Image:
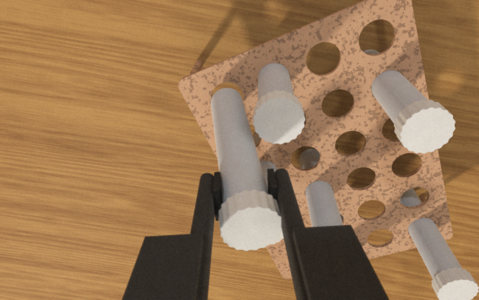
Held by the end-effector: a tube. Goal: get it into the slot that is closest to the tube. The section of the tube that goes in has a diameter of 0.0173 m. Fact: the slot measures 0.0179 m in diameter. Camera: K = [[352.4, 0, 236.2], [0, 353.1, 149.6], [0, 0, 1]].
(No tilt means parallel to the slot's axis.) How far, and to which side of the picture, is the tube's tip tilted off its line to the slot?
10° to the left

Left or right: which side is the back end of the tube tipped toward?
Right

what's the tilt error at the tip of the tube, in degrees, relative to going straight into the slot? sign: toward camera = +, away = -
+3°

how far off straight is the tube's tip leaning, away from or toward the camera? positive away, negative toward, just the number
-3°

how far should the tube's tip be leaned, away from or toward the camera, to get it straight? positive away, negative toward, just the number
+3°
